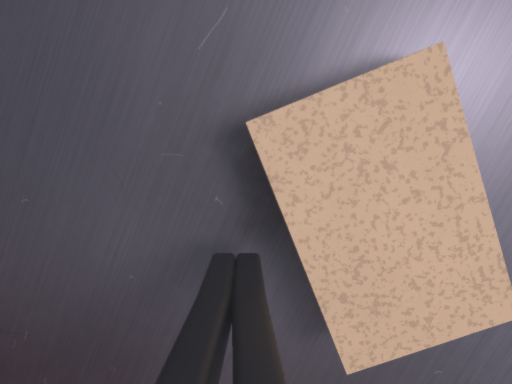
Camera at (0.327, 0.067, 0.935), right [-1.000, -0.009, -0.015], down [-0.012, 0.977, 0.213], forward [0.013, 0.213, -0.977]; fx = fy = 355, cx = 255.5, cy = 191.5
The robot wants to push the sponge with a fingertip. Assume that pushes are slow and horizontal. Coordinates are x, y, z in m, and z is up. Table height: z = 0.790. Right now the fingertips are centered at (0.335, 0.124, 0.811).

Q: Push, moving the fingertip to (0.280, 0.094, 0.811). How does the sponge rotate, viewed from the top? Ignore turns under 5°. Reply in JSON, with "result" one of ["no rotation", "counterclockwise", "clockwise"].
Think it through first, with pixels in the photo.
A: The push goes from (236, 268) to (391, 193).
In the photo, it goes mostly right.
The center of mass is at (377, 214). Projected to the push's height, it's at (383, 219).
The push's line passes above the center of mass.
Pushing right, above the center of mass, turns it clockwise.
Answer: {"result": "clockwise"}
